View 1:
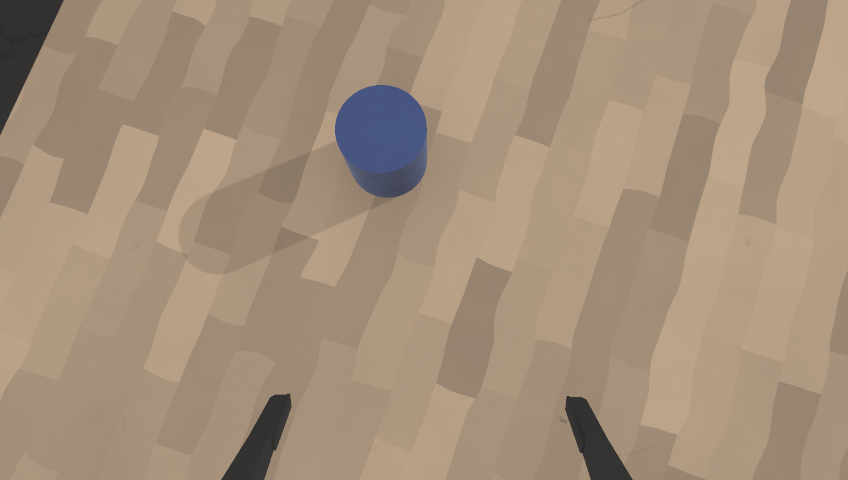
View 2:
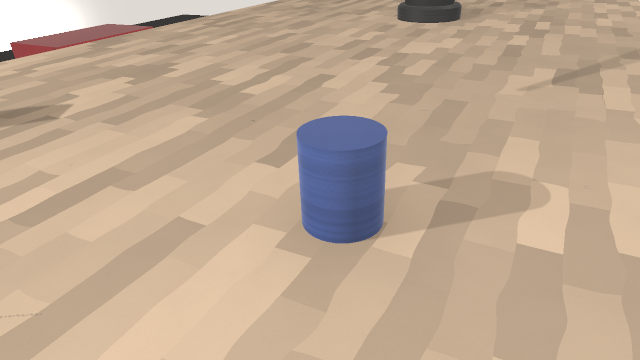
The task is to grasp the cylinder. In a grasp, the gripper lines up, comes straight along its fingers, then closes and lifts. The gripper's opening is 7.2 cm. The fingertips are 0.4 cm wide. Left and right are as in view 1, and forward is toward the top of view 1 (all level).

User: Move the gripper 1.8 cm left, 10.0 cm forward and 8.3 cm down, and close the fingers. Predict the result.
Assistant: It's held firmly, and lifts cleanly.

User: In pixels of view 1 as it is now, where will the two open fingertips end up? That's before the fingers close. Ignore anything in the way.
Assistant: [303, 139] and [469, 140]

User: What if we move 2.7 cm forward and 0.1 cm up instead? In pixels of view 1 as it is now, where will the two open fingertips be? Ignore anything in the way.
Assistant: [294, 297] and [562, 299]

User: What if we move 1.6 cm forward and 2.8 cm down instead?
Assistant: [313, 339] and [543, 340]

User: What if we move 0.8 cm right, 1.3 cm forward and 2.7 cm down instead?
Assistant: [337, 346] and [568, 348]

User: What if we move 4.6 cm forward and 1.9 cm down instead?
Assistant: [311, 238] and [544, 239]
